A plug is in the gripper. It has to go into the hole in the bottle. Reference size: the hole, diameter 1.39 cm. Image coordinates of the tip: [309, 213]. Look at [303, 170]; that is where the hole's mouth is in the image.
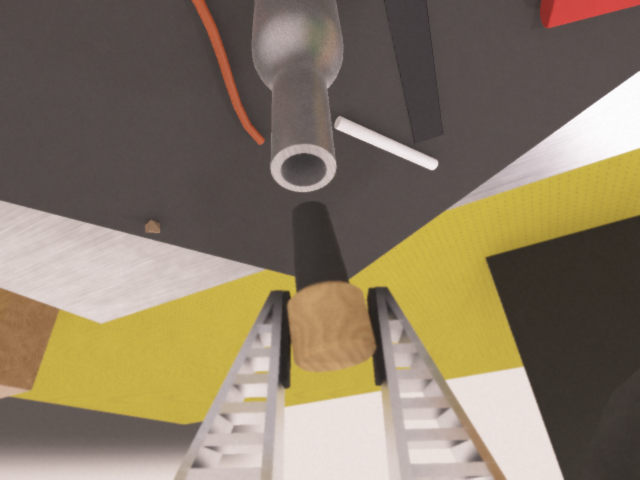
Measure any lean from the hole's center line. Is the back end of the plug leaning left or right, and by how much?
Right, 6°
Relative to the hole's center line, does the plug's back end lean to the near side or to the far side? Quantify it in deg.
0°
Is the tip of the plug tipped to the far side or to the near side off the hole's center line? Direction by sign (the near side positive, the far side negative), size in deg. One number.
0
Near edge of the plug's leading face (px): [309, 201]
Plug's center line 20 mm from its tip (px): [320, 276]
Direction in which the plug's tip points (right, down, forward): [-0.15, -0.83, 0.54]
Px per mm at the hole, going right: 3.3
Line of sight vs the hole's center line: 45°
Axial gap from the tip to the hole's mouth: 16.4 mm
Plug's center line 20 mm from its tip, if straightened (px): [313, 276]
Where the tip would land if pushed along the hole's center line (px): [307, 170]
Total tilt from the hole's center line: 6°
